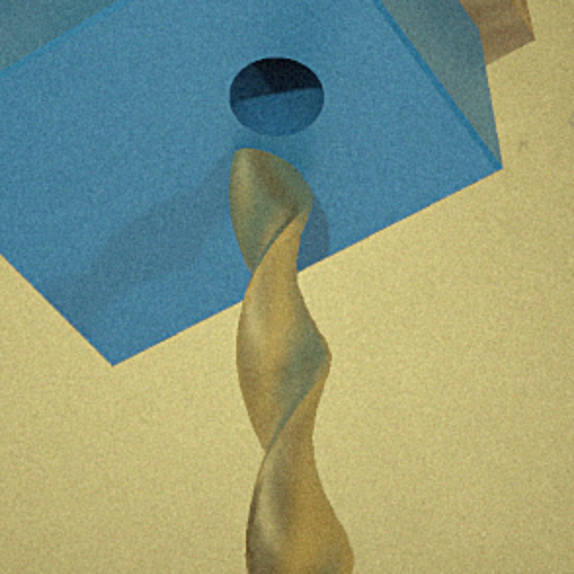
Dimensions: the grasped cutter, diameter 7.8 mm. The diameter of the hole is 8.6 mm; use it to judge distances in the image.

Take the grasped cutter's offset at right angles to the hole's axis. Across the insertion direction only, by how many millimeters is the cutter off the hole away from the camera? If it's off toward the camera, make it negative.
+7.7 mm

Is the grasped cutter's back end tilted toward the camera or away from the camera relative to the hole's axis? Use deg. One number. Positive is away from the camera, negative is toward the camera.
3.9

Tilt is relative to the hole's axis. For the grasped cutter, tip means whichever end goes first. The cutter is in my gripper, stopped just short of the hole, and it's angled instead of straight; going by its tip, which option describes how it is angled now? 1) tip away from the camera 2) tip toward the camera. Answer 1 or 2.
2

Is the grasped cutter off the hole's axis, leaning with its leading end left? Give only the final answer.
yes

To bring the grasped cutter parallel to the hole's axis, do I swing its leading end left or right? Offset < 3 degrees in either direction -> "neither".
right
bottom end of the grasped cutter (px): (269, 169)
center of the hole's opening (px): (276, 97)
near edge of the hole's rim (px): (277, 57)
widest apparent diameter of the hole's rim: 95 px
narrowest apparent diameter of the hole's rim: 79 px
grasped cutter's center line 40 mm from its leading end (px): (297, 524)
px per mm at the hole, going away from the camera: 9.2
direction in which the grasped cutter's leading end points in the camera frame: [-0.06, -0.64, 0.77]
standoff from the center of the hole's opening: 0.5 mm
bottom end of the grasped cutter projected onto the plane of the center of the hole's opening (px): (269, 166)
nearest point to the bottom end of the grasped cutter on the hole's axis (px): (276, 100)
